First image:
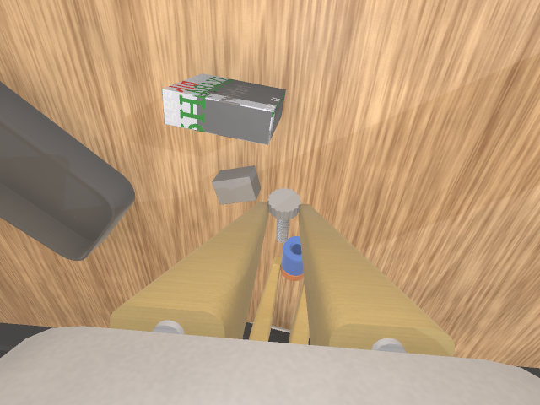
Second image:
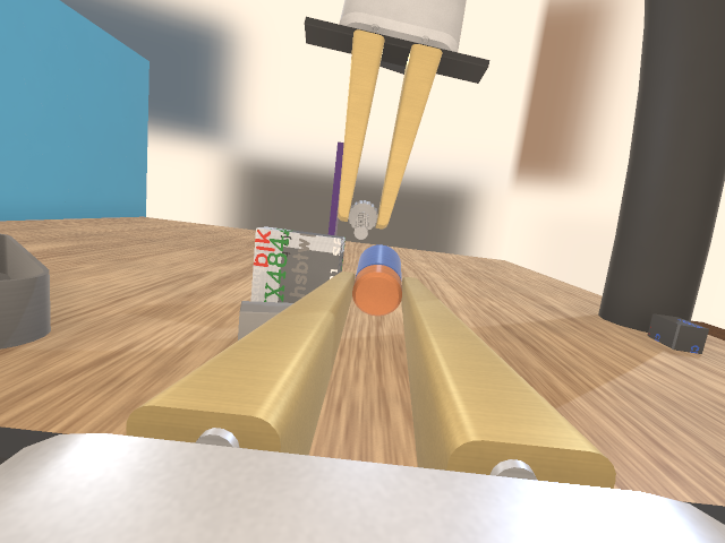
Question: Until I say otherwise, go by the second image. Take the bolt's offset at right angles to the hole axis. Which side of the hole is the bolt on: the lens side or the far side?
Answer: the lens side

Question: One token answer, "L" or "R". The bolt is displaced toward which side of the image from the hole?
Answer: L

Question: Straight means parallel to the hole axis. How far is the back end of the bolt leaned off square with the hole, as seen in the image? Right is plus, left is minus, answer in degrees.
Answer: -2.3°

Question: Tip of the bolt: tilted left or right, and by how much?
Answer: Right by 2.3°

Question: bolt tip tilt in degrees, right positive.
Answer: 2.3
